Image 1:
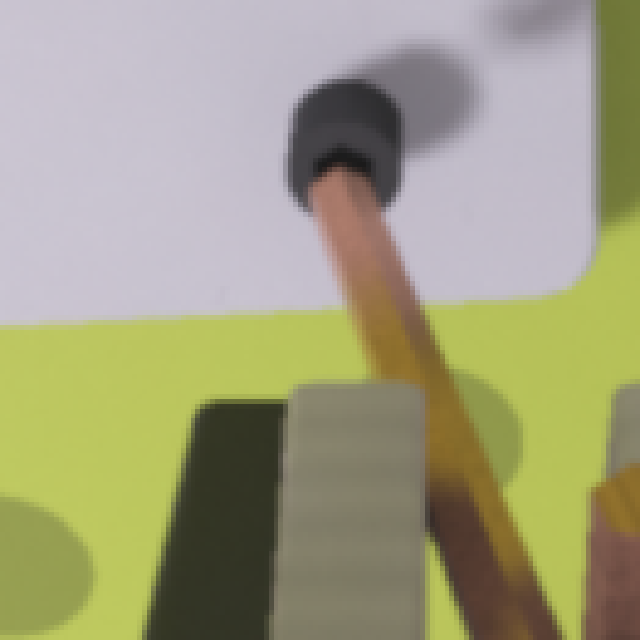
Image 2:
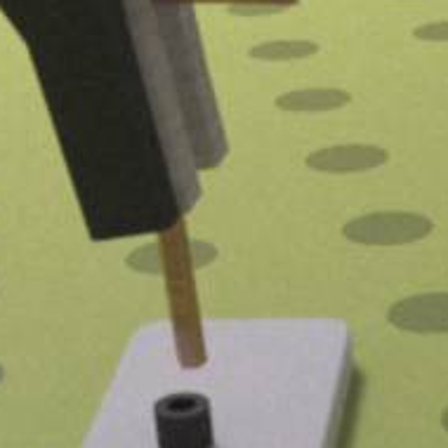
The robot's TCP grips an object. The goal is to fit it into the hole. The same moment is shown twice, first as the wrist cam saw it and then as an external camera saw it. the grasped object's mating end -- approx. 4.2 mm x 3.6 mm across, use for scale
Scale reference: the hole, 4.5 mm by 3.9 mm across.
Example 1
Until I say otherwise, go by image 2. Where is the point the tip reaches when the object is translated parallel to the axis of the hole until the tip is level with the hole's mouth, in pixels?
[197, 405]

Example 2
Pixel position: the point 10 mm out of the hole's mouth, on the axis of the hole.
[173, 337]

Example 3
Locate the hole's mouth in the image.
[181, 404]

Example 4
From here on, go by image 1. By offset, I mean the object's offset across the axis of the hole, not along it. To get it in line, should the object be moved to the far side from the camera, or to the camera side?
To the far side from the camera, 2 mm.

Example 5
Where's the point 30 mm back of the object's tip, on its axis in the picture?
[457, 492]

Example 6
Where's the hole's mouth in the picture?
[344, 174]

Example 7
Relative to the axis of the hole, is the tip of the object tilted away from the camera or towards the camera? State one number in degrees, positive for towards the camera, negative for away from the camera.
-3

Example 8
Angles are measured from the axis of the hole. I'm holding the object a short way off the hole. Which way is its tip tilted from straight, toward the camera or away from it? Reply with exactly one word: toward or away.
away

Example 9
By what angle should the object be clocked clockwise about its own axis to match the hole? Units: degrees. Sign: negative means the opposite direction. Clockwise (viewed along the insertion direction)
-4

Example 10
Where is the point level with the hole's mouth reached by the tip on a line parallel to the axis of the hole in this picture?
[343, 143]

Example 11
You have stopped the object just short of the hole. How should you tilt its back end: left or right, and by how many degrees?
Left, 13°

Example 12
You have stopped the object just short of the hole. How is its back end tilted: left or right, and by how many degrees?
Right, 13°

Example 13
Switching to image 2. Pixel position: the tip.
[192, 361]

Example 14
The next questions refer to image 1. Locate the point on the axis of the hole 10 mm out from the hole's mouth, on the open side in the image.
[337, 258]

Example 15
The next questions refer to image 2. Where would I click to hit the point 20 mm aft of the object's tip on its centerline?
[172, 239]

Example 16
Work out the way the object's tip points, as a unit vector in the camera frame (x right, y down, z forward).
[0.06, 0.74, 0.67]

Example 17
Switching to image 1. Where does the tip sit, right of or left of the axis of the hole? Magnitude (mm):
0 mm

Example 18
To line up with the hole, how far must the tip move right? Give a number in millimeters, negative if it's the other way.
0

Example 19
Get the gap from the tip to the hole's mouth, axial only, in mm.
6 mm

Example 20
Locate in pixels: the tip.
[339, 196]

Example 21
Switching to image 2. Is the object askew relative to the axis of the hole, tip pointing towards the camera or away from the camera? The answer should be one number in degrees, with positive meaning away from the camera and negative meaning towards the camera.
13

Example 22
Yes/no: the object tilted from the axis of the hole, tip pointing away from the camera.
yes

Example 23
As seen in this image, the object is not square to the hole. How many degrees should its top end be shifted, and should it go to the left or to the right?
2 degrees, to the right
